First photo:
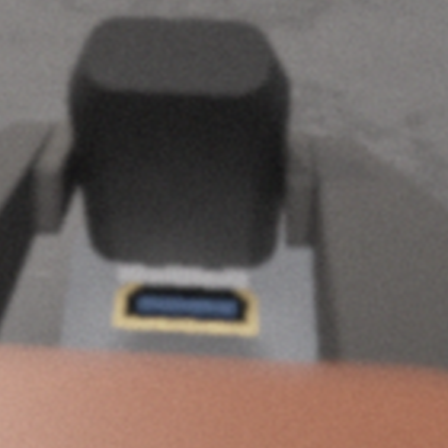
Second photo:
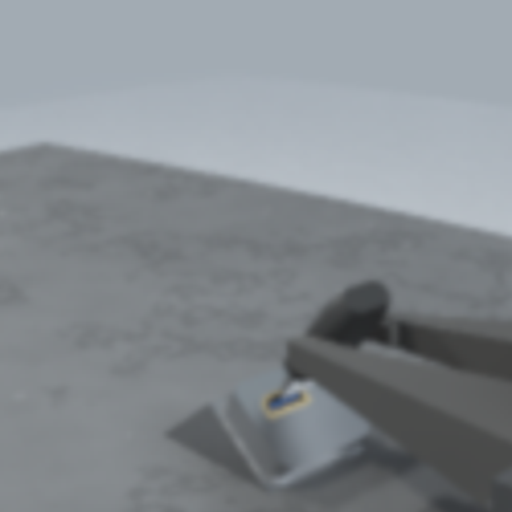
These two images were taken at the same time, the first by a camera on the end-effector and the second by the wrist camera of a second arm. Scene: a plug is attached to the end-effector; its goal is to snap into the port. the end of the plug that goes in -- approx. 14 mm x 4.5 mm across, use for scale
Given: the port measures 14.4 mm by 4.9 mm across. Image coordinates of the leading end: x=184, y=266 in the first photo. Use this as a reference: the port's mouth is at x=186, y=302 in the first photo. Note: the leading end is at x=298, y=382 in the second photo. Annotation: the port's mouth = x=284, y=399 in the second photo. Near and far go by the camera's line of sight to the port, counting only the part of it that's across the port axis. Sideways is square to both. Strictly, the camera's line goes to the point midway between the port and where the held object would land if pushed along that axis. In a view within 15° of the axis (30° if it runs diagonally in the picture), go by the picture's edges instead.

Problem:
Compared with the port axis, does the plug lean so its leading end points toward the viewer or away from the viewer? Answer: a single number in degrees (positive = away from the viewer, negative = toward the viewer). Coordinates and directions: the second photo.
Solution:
0
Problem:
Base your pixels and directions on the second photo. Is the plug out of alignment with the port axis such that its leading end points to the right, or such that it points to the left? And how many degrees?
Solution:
0°
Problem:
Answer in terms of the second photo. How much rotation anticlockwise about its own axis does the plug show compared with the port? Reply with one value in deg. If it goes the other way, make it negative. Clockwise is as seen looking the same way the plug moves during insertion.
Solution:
0
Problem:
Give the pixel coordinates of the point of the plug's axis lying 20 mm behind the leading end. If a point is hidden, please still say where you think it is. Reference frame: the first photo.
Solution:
x=181, y=175
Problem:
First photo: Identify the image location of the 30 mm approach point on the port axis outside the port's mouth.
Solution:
x=181, y=170
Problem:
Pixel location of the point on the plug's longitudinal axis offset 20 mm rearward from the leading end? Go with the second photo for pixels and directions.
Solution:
x=330, y=342
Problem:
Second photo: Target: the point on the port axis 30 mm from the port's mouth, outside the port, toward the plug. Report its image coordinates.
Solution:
x=332, y=340
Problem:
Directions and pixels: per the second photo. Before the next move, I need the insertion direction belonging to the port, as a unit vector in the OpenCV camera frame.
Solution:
[-0.31, 0.59, 0.74]
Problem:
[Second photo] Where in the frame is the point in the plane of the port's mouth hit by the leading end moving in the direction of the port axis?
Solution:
x=284, y=399
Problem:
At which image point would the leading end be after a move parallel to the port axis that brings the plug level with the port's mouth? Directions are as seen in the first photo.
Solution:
x=186, y=302
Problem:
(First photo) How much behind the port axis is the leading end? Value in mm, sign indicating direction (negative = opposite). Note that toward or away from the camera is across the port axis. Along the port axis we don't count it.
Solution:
0.0
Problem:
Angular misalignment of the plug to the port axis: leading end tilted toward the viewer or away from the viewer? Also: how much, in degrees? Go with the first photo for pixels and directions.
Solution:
0°
